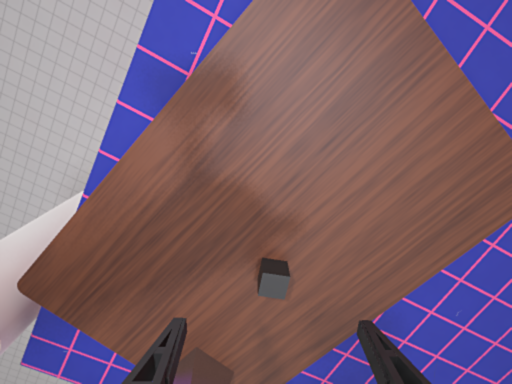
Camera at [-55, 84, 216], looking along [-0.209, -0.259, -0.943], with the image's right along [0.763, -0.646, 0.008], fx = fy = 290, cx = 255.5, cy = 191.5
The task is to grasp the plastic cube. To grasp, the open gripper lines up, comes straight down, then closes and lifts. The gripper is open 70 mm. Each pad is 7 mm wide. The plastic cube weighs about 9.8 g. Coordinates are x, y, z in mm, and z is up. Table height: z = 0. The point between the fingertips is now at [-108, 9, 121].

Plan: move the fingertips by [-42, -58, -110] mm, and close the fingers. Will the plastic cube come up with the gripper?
No
